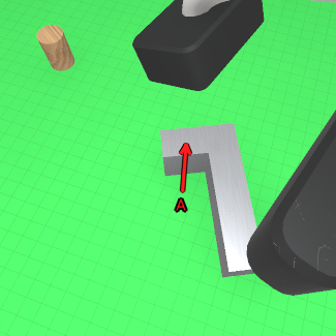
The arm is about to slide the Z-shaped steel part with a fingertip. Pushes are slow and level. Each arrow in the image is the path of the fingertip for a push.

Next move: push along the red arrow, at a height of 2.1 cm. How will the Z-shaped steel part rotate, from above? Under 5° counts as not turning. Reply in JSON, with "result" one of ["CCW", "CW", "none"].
{"result": "CW"}
